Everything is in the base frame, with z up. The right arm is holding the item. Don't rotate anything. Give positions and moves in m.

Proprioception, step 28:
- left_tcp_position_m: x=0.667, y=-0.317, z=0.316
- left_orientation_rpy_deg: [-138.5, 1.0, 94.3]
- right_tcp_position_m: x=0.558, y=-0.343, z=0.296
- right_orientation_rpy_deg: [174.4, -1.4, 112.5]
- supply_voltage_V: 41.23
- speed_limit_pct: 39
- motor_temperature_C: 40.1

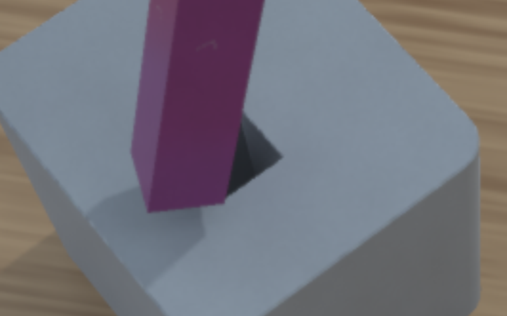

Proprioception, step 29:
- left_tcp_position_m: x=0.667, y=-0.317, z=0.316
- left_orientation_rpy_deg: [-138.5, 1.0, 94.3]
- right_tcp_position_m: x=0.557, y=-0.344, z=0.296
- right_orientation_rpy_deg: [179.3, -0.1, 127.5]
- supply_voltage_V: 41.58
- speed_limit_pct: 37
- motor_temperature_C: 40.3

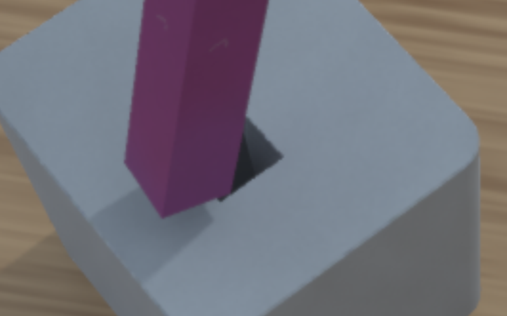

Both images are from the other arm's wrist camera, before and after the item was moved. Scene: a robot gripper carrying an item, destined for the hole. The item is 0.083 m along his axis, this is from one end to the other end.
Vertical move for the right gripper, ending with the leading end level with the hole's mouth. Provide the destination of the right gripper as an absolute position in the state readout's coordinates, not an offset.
x=0.557, y=-0.344, z=0.292
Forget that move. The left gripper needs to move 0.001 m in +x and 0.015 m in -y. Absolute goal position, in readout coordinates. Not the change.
x=0.668, y=-0.332, z=0.316
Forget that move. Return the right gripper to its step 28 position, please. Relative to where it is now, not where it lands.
x=0.001, y=0.001, z=0.000
